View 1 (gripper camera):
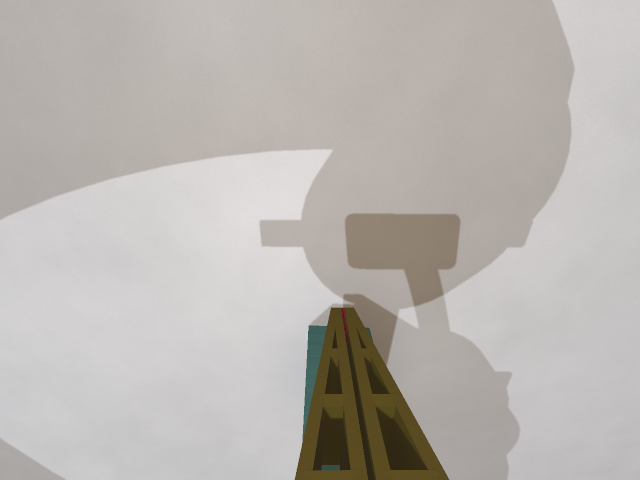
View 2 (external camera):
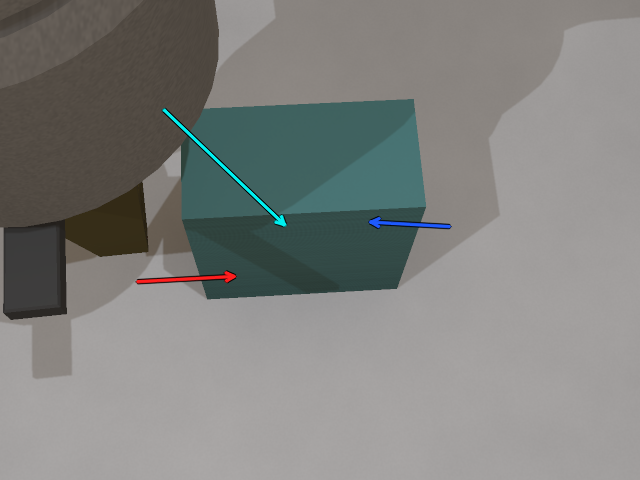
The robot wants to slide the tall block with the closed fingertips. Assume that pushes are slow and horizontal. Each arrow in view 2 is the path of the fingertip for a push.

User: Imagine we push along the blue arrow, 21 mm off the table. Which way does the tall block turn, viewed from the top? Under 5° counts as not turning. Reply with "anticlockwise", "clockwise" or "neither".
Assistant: neither

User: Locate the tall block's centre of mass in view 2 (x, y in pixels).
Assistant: (300, 208)
